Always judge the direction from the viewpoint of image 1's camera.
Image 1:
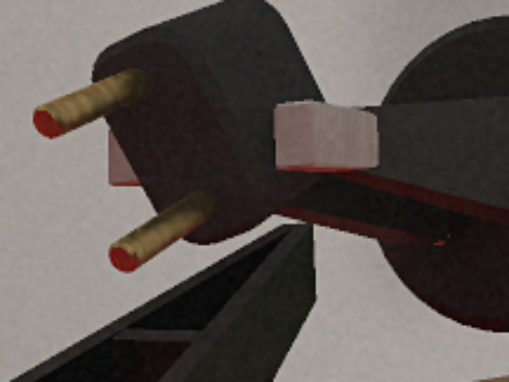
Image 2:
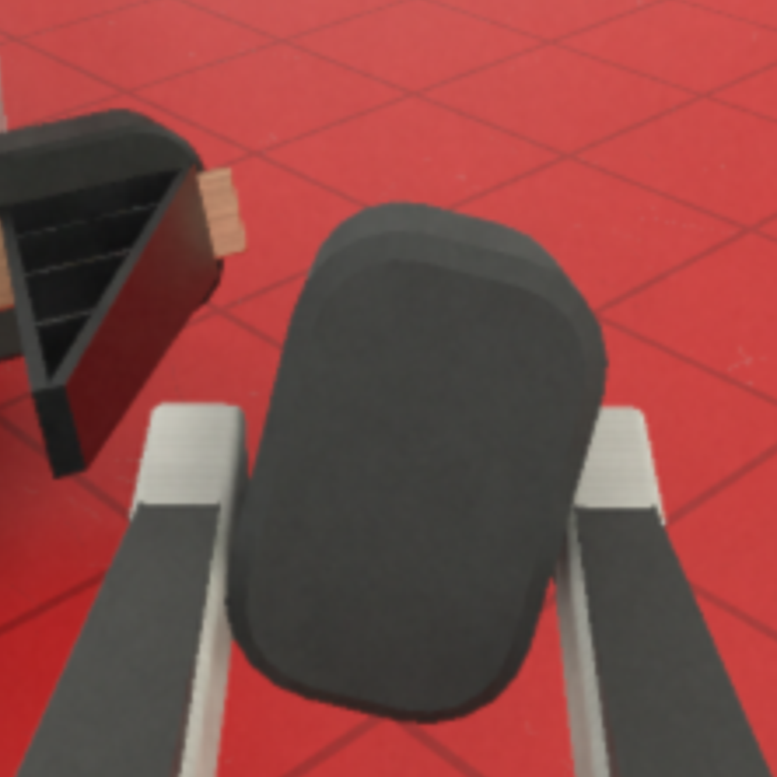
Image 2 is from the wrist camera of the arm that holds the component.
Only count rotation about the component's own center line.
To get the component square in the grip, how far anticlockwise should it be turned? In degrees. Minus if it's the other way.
-14

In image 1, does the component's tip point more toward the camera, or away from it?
Toward
